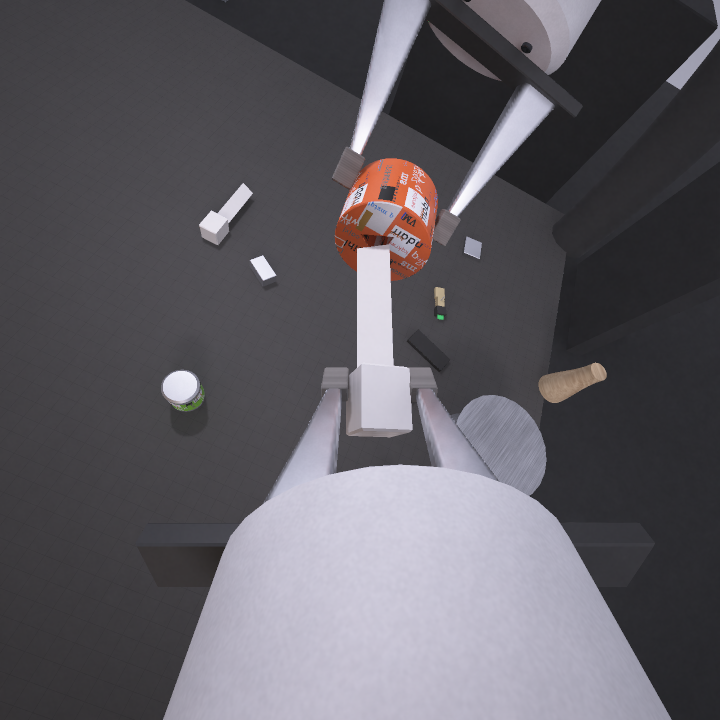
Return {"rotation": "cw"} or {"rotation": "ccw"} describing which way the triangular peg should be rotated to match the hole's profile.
{"rotation": "cw"}
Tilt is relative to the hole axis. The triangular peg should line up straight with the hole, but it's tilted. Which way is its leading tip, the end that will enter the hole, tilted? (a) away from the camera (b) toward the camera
b
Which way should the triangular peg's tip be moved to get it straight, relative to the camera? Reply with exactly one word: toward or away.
away
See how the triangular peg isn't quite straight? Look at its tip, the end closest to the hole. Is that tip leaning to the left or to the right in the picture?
Left
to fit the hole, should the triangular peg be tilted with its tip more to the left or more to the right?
right
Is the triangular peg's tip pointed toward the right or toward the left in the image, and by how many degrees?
Toward the left, 14°
